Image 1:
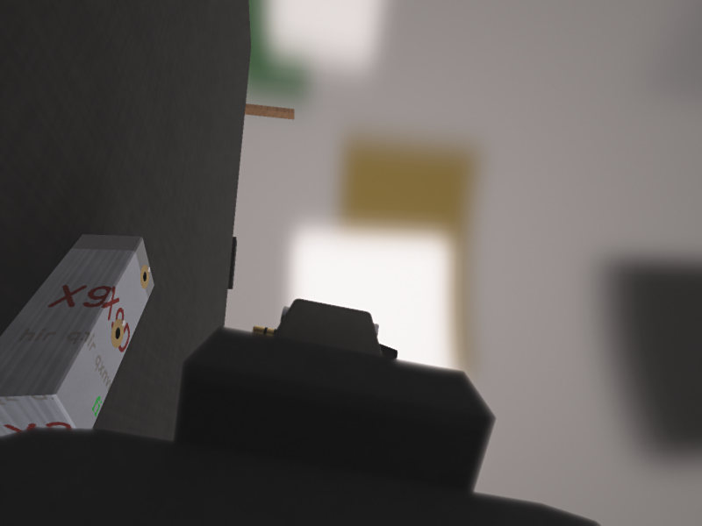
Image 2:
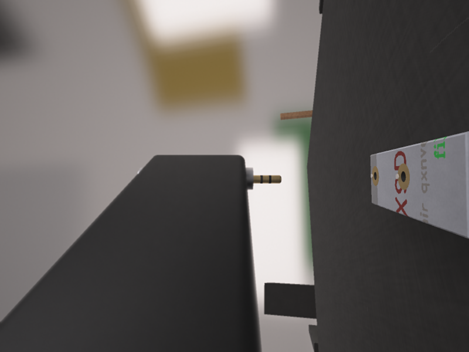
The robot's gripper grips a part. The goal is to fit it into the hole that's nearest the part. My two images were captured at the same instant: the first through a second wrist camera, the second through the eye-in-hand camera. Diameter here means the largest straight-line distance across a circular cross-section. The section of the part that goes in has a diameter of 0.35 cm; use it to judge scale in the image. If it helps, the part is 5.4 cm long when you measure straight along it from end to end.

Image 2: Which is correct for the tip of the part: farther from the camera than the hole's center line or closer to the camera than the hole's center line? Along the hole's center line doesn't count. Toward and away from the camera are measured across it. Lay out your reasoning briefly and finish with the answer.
Image 2: tip at [281, 179], hole at [403, 176]
Image 1: tip at [253, 329], hole at [117, 333]
Let g be the gap along the axis, d the offset away from image 2's camera, and s the offset downward in image 2
s ≈ -0.7 mm
In image 2 it looks 41.7 mm out along the axis: 0.93 g + 0.37 d = 41.7
In image 1 it looks -0.8 mm across the axis (down is positive): -0.75 d - 0.66 s = -0.8
Solving: g = 44.2 mm, d = 1.7 mm
Final answer: Farther

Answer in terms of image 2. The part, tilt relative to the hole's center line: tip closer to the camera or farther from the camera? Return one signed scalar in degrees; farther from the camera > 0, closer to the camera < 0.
13
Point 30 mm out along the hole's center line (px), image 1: [211, 332]
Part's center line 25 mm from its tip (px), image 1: [319, 342]
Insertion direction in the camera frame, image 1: [-0.98, -0.02, -0.20]
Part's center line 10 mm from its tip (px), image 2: [256, 179]
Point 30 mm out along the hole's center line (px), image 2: [317, 179]
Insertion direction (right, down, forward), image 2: [0.97, -0.04, -0.23]
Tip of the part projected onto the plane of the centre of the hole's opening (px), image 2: [401, 174]
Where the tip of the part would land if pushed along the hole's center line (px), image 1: [119, 330]

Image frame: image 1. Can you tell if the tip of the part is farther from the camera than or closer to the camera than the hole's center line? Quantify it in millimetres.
1.6 mm farther

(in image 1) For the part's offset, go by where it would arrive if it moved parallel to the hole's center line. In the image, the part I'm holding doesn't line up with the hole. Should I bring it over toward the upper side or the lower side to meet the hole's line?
lower

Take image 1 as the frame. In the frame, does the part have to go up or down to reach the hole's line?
It has to go down in the frame.
